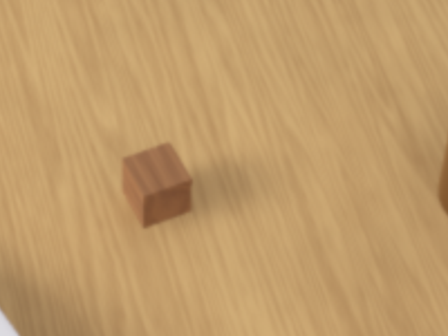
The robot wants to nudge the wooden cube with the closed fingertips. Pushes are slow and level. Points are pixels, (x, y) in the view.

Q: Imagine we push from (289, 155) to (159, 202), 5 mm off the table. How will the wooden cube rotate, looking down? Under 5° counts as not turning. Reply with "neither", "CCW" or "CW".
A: CW
